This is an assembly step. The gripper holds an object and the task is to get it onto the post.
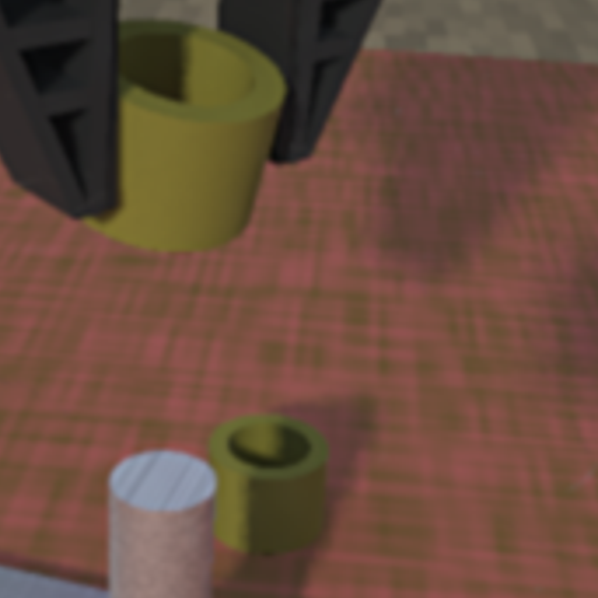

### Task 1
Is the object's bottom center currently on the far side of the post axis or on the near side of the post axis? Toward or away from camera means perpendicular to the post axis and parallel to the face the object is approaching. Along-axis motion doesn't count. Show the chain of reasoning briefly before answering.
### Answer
Bottom at (156, 196), post at (163, 480)
Gap along the axis ≈ 36.0 mm
Pushed straight on, it lands at (151, 472)
Its miss has a component of 7.3 px to the far side
Scale that way ≈ 4.72 px/mm
Offset = 7.3 / 4.72 = 1.5 mm
Answer: Far side
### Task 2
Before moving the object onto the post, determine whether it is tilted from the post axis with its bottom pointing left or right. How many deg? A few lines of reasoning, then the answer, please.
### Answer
Bottom at (156, 196)
10 mm back along its center line: (173, 118)
If it were straight, that would be at (157, 109)
The difference has a component of 15.6 px right
At about 9.46 px/mm, that's 15.6 / 9.46 = 1.6 mm
Its top leans asin(1.6 / 10) = 9° that way, so its bottom points left
Answer: 9 degrees left
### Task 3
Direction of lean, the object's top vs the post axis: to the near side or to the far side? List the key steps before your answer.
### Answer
If it were straight, the object would be seen about 68° from end-on
It's seen about 57° from end-on
Its top leans 68 - 57 = 11° to the near side, so its bottom points to the far side
Answer: Near side
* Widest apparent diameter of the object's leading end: 194 px
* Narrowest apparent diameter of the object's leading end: 105 px
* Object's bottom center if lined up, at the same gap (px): (169, 201)
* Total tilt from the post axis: 15 degrees
